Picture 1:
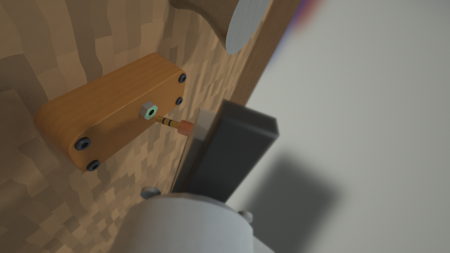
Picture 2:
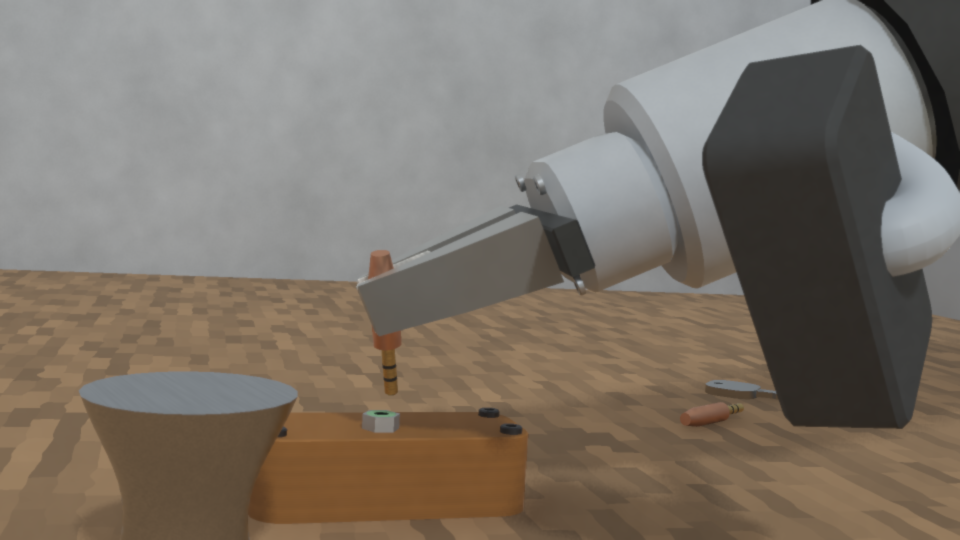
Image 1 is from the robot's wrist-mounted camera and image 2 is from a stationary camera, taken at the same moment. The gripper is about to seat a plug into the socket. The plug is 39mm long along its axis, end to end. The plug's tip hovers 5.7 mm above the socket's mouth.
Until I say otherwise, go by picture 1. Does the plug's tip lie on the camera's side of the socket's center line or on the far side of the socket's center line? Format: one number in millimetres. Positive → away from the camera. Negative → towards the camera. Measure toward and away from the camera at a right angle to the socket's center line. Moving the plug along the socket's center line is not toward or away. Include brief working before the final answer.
Picture 1: leading end at [156, 118], socket at [151, 112]
Picture 2: leading end at [391, 393], socket at [381, 413]
Let g be the gap along the axis, d the offset away from picture 1's camera, and s the offset downward in picture 1
s ≈ 0.8 mm
In picture 1 it looks 3.9 mm out along the axis: 0.89 g + 0.45 d = 3.9
In picture 2 it looks 2.3 mm across the axis (right is positive): -0.68 d + 0.73 s = 2.3
Solving: g = 5.7 mm, d = -2.5 mm
Answer: -2.5
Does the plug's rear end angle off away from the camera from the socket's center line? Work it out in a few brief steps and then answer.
Leading end at [156, 118]
10 mm back along its center line: [174, 124]
If it were straight, that would be at [172, 129]
The difference has a component of 0.8 px towards the camera
At about 0.7 px/mm, that's 0.8 / 0.7 = 1.1 mm
Its rear end leans asin(1.1 / 10) = 6° that way, so its leading end points away from the camera
Answer: No
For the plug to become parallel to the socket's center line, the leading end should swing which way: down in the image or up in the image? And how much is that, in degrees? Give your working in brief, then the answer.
Leading end at [156, 118]
10 mm back along its center line: [174, 124]
If it were straight, that would be at [172, 129]
The difference has a component of 5.6 px up in the image
At about 2.02 px/mm, that's 5.6 / 2.02 = 2.8 mm
Its rear end leans asin(2.8 / 10) = 16° that way, so its leading end points down in the image
Answer: Up, 16°
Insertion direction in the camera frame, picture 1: [-0.81, -0.57, 0.15]
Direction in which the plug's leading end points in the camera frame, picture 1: [-0.93, -0.30, 0.22]
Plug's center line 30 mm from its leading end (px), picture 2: [382, 285]
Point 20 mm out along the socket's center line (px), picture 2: [385, 337]
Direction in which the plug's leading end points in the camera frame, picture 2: [0.04, 0.93, 0.36]
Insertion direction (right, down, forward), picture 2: [-0.06, 0.99, 0.09]
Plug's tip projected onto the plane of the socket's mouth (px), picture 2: [390, 415]
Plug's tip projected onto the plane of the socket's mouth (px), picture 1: [148, 112]
